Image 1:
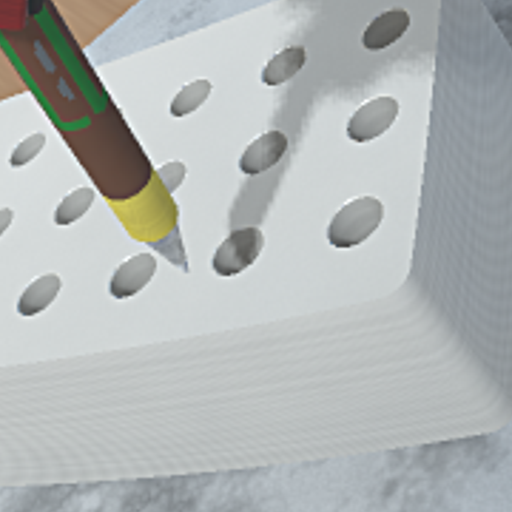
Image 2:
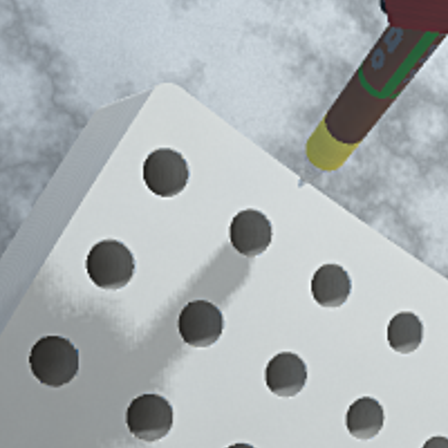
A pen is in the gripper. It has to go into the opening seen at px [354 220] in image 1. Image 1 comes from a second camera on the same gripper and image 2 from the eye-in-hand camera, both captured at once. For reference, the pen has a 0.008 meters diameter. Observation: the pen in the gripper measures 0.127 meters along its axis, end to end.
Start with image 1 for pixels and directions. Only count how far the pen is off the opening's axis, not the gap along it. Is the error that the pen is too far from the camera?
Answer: Yes
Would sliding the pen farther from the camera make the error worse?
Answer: Yes
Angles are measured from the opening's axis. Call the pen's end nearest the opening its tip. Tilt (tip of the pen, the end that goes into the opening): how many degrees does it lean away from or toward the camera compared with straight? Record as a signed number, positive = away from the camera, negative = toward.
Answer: 20.5°
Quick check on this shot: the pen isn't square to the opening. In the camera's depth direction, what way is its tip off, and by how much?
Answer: Away from the camera, 20.5°
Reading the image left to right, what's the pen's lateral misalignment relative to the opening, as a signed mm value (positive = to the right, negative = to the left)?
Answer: -24 mm
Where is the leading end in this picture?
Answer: (186, 271)
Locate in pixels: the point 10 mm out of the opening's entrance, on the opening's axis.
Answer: (323, 181)
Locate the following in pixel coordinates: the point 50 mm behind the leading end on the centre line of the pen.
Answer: (66, 86)
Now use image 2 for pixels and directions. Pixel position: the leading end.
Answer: (299, 185)
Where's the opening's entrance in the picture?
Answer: (166, 172)
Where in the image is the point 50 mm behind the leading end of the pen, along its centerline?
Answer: (390, 66)
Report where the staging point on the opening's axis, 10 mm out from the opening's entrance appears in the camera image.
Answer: (184, 170)
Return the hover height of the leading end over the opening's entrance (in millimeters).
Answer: 10 mm
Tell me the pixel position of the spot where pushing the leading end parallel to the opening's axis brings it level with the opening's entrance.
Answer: (277, 187)
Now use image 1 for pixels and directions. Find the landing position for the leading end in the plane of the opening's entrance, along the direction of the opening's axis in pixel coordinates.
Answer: (220, 307)
